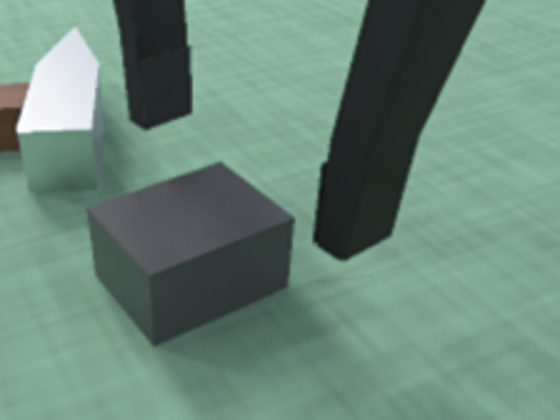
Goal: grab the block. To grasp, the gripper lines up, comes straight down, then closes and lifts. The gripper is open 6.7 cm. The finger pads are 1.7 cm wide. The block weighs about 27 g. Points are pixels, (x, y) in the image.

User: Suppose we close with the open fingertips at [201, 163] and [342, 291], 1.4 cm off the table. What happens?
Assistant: It's held firmly, and lifts cleanly.
